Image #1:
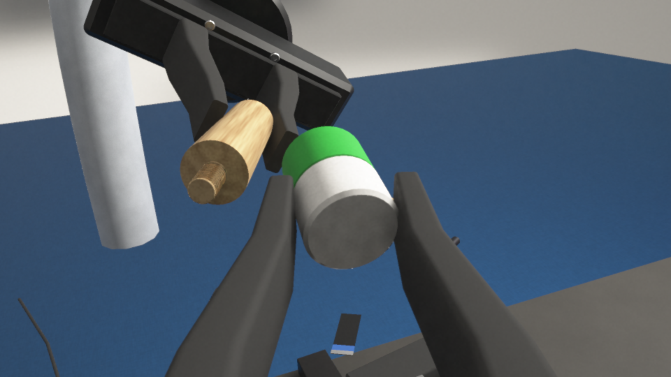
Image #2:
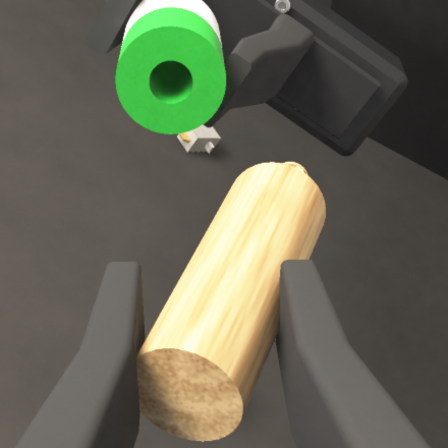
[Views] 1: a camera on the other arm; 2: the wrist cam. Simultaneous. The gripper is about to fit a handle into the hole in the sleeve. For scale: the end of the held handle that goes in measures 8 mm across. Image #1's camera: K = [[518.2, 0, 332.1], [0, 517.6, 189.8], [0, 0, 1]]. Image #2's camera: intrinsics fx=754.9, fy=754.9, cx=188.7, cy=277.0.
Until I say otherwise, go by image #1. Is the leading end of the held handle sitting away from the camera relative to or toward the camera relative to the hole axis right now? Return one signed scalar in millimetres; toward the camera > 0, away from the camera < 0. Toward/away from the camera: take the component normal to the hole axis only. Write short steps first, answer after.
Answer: Image #1: tip at [201, 191], hole at [323, 164]
Image #2: tip at [291, 177], hole at [170, 82]
Let g be the gap along the axis, d the offset away from image #1's camera, and s the offset to the right in image #1
s ≈ -34.0 mm
In image #1 it looks 6.4 mm out along the axis: 0.54 g - 0.82 d - 0.18 s = 6.4
In image #2 it looks 19.2 mm out along the axis: 0.32 g + 0.78 d - 0.54 s = 19.2
Solving: g = 1.3 mm, d = 0.5 mm
=> -0.5
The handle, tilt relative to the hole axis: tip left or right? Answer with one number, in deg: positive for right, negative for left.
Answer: -14
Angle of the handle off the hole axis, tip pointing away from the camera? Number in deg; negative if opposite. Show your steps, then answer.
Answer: Tip at [201, 191]
50 mm back along its center line: [239, 138]
If it were straight, that would be at [197, 114]
The difference has a component of 29.1 px away from the camera
At about 2.57 px/mm, that's 29.1 / 2.57 = 11.3 mm
Its back end leans asin(11.3 / 50) = 13° that way, so its tip points toward the camera
=> -13
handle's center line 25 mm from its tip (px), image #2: [263, 233]
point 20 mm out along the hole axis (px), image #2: [169, 118]
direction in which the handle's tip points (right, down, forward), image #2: [0.32, -0.55, 0.77]
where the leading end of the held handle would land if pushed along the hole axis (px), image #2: [290, 174]
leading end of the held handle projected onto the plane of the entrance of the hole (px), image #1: [201, 194]
